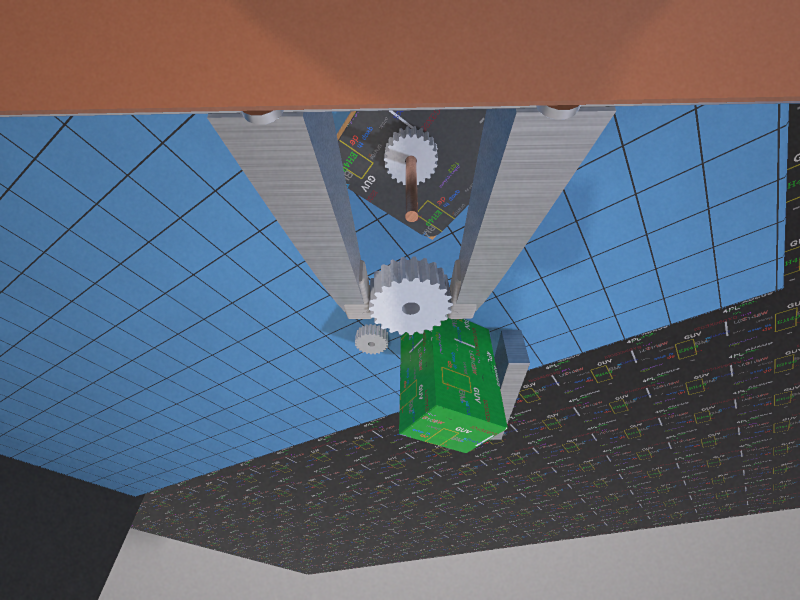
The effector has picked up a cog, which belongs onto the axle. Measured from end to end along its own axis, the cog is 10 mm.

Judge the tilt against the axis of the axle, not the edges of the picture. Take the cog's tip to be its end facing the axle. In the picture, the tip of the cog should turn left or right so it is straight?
right

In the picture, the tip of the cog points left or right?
left

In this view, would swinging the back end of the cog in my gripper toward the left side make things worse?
No

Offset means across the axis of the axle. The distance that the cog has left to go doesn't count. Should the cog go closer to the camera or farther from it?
Closer

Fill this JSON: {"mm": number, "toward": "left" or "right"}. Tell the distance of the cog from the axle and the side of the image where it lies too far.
{"mm": 1.2, "toward": "left"}
